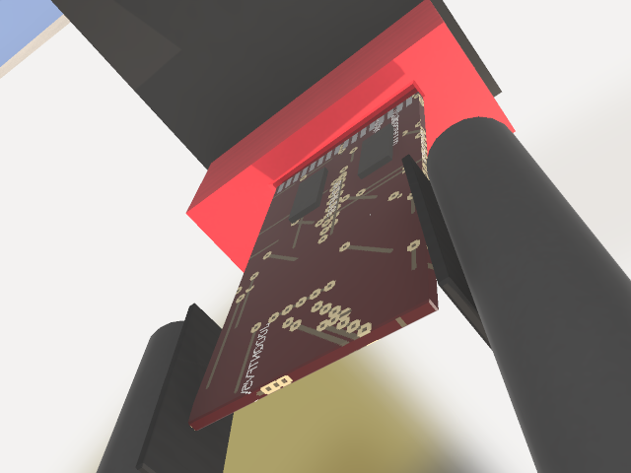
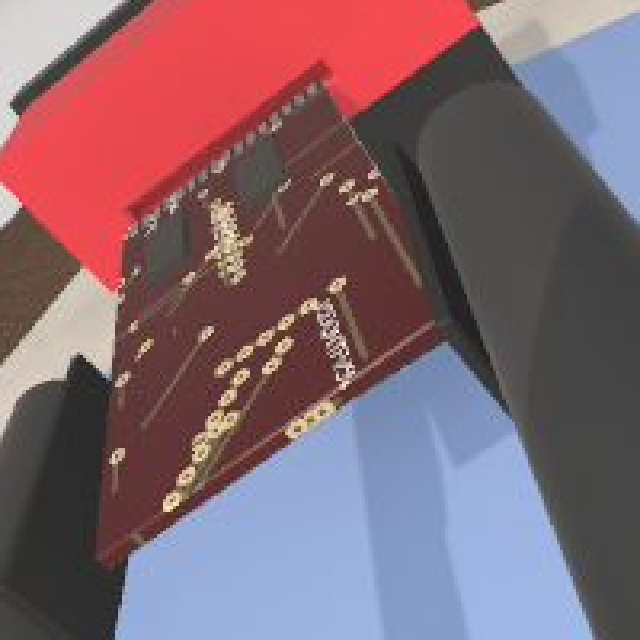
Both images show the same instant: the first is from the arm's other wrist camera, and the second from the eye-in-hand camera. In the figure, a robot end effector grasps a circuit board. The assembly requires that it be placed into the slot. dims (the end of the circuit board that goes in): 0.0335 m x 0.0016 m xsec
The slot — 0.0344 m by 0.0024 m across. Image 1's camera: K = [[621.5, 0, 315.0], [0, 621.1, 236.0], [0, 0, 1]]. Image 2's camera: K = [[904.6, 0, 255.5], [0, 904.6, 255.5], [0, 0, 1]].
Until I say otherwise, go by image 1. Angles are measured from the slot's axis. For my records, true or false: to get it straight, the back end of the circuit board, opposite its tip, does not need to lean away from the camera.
True
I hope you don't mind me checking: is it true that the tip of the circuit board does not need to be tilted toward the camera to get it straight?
Yes
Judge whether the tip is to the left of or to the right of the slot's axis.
right
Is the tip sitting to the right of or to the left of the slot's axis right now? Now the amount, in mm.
0.7 mm right
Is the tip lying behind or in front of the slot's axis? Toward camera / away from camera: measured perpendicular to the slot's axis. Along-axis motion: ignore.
in front
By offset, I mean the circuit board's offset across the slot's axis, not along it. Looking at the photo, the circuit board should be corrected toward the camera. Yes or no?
No
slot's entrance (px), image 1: (342, 142)
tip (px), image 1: (346, 144)
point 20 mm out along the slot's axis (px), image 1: (340, 185)
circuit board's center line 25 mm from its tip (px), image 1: (333, 208)
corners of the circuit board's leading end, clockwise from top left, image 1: (277, 186), (418, 90), (423, 97), (282, 192)
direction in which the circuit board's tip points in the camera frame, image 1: [0.12, -0.52, 0.84]
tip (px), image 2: (222, 161)
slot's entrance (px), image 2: (227, 146)
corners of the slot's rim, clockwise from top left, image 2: (127, 212), (323, 62), (334, 76), (138, 224)
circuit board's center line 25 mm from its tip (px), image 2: (236, 238)
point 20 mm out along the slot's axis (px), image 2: (227, 207)
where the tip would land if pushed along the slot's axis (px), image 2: (222, 152)
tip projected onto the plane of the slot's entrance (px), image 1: (346, 138)
